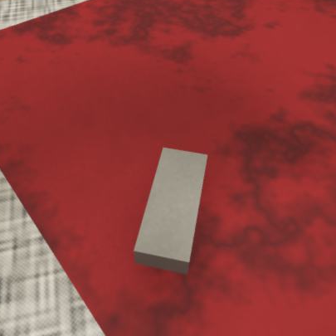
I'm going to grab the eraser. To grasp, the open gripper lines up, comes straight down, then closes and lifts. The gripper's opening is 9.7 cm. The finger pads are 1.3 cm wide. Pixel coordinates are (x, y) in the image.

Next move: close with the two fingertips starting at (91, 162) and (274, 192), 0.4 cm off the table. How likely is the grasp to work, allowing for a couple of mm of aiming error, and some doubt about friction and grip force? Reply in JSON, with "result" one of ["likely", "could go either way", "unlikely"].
{"result": "likely"}
